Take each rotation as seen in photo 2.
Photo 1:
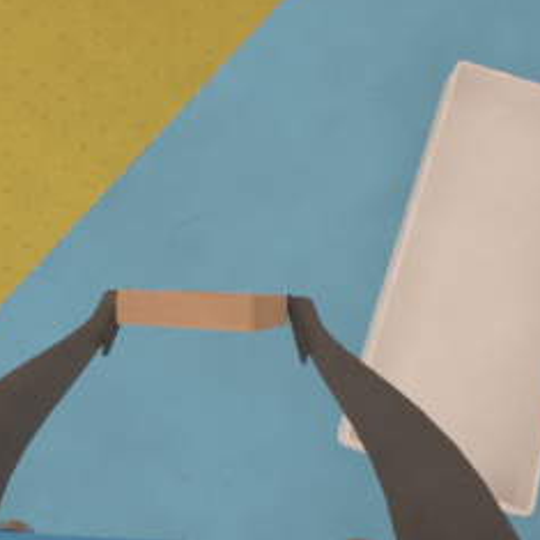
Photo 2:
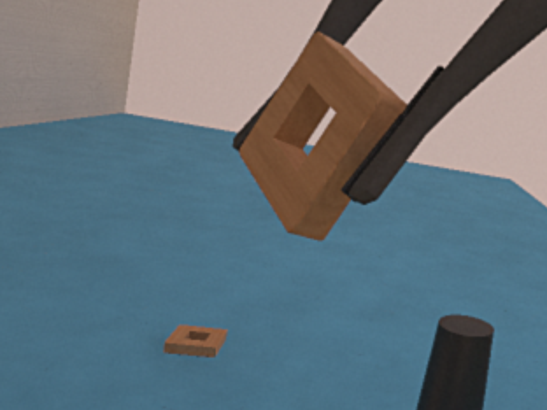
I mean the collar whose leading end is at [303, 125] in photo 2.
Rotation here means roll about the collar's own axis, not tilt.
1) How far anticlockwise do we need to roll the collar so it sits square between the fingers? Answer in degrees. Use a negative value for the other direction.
19
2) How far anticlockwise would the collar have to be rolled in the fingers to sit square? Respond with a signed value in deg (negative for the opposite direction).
19
